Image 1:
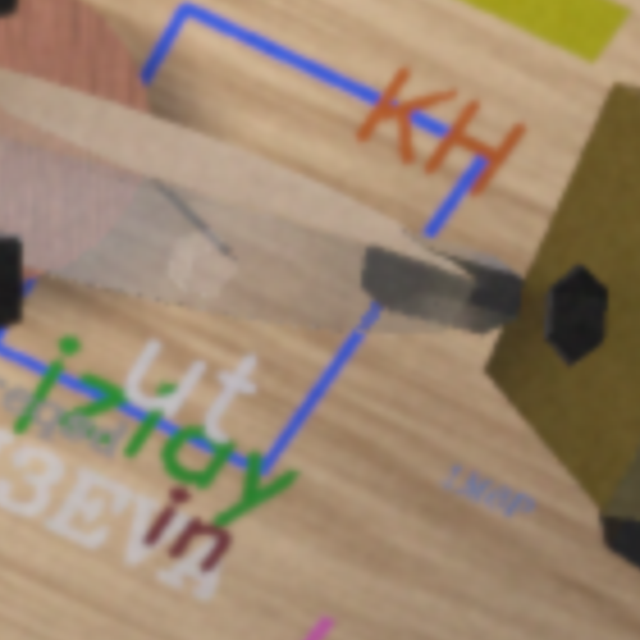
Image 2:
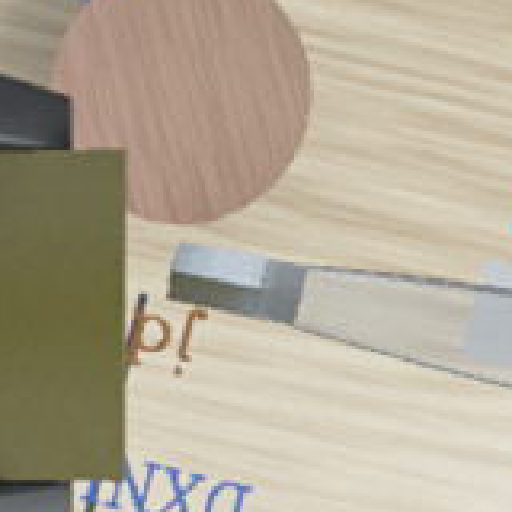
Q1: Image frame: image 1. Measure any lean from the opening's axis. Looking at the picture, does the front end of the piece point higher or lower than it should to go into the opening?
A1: lower
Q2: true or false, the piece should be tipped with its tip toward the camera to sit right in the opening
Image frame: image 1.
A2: true
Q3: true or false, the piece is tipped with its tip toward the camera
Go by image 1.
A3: false
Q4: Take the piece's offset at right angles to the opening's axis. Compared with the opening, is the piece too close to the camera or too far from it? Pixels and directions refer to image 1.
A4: Too far
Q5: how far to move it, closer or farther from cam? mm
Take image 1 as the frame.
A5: closer, 3.4 mm
